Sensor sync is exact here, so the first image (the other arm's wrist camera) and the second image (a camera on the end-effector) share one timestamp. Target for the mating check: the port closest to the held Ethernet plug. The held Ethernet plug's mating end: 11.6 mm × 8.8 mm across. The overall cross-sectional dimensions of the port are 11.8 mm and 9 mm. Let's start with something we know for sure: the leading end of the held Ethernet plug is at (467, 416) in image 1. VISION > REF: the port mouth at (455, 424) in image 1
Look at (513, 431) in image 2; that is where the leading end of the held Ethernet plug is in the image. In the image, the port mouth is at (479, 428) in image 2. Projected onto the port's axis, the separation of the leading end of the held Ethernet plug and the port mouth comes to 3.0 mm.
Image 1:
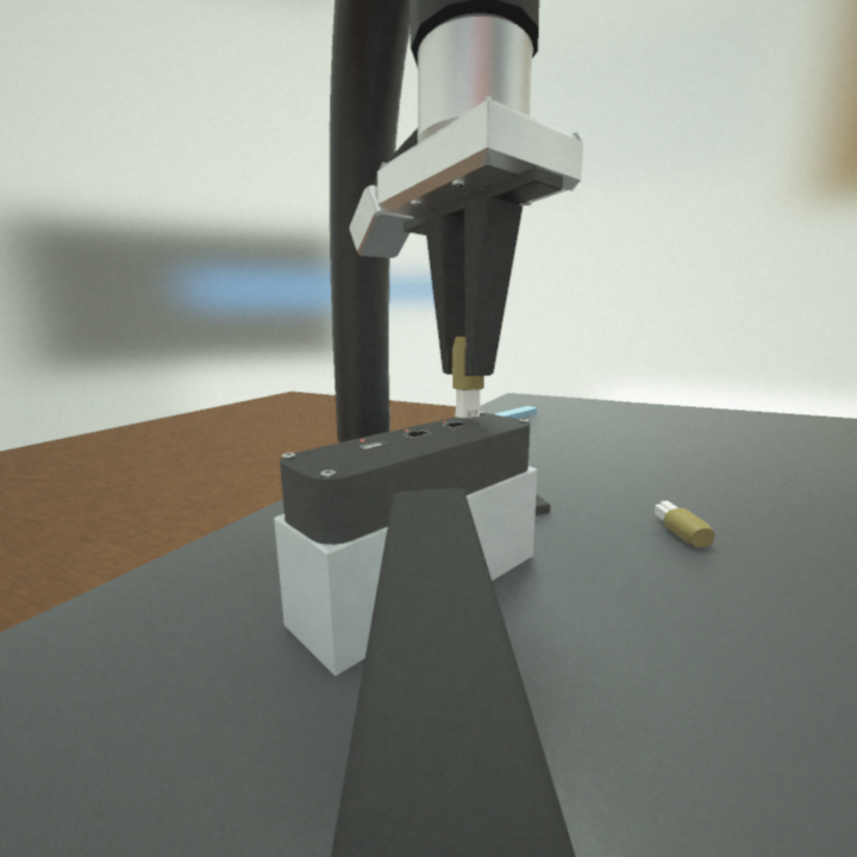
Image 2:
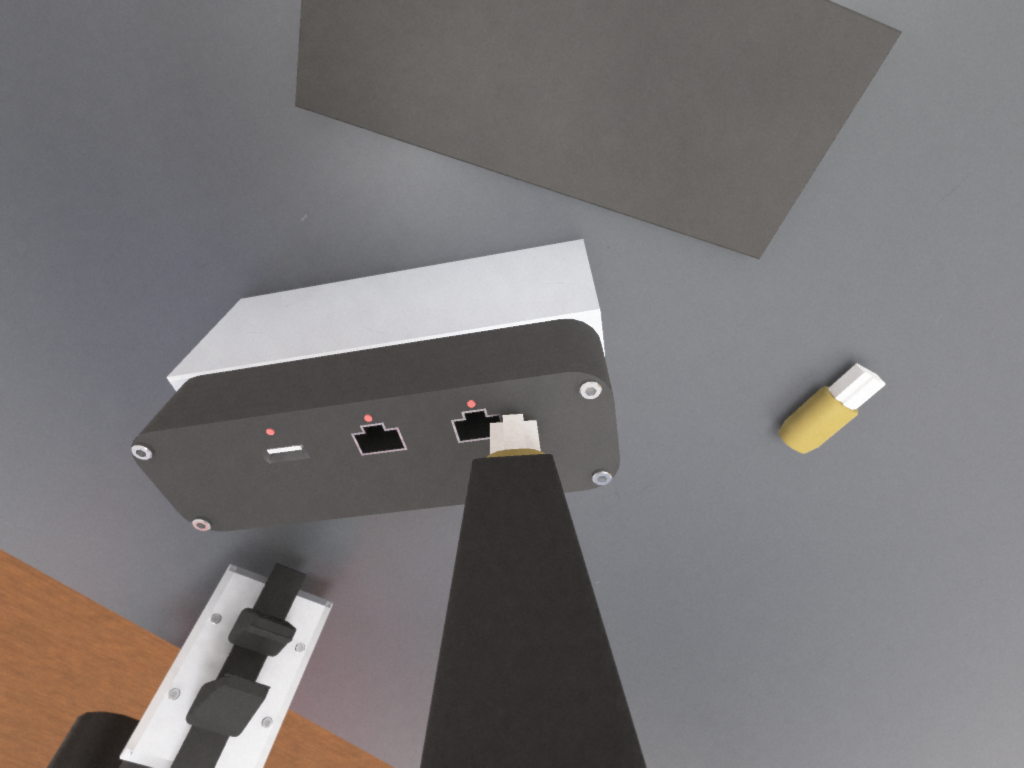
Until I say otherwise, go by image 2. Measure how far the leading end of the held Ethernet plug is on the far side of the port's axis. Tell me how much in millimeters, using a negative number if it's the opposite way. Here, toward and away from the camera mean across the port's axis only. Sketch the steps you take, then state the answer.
Image 2: leading end at (513, 431), port at (479, 428)
Image 1: leading end at (467, 416), port at (455, 424)
Let g be the gap along the axis, d the offset away from image 2's camera, and s the offset to the right in image 2
s ≈ 8.9 mm
In image 2 it looks -0.1 mm out along the axis: 0.66 g + 0.75 d - 0.04 s = -0.1
In image 1 it looks 4.5 mm out along the axis: 0.97 g - 0.2 d + 0.12 s = 4.5
Solving: g = 3.1 mm, d = -2.3 mm
So: -2.3
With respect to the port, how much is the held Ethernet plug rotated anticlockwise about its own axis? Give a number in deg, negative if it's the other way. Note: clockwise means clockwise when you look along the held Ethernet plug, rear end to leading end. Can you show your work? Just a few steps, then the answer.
Across its leading end, its midline runs from (490, 433) to (536, 430)
Matched to the port, that would run from (491, 435) to (536, 427)
So it's rolled about 8° clockwise
So: -8
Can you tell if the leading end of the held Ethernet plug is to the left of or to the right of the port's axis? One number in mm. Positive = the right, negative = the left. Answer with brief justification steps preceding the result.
Leading end at (513, 431), port at (479, 428)
Gap along the axis ≈ 3.0 mm
Pushed straight in, it lands at (513, 423)
Its miss has a component of 34.6 px to the right
Scale that way ≈ 3.88 px/mm
Offset = 34.6 / 3.88 = 8.9 mm
So: 8.9
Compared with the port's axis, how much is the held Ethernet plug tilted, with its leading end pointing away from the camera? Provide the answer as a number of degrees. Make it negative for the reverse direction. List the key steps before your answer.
Leading end at (513, 431)
10 mm back along its center line: (515, 457)
If it were straight, that would be at (513, 459)
The difference has a component of 2.0 px nearer to the camera
At about 3.06 px/mm, that's 2.0 / 3.06 = 0.7 mm
Its rear end leans asin(0.7 / 10) = 4° that way, so its leading end points further from the camera
So: 4
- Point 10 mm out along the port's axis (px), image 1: (456, 406)
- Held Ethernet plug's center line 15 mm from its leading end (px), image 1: (468, 389)
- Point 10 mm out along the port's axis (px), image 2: (476, 455)
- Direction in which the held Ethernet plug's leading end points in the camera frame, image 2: [-0.04, -0.54, 0.84]
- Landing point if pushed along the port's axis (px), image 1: (467, 422)
